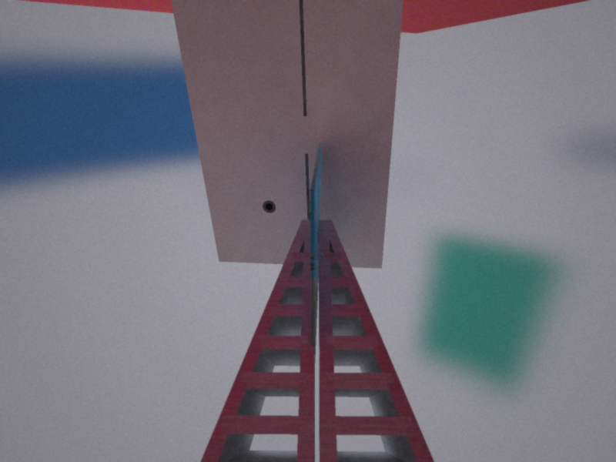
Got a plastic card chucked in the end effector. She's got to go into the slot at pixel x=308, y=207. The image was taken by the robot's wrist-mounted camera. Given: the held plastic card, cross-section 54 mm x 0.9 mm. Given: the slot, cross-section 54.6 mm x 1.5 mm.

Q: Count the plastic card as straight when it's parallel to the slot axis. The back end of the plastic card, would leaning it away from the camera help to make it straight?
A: Yes
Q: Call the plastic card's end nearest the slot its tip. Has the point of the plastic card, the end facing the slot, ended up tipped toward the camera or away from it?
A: Away from it
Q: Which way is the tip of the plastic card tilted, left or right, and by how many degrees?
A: Left, 4 degrees
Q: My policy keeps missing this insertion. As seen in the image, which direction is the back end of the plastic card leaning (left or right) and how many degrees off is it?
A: Right, 4 degrees
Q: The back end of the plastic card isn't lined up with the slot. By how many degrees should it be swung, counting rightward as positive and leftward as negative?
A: -4°
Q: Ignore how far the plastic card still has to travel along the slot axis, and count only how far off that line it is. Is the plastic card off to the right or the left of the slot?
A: It's off to the right.
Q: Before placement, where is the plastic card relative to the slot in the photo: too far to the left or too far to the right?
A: It's too far to the right.
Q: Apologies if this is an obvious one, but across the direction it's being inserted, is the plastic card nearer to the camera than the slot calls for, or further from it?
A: nearer
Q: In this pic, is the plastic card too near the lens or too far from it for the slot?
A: Too near
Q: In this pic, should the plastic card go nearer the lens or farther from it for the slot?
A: Farther
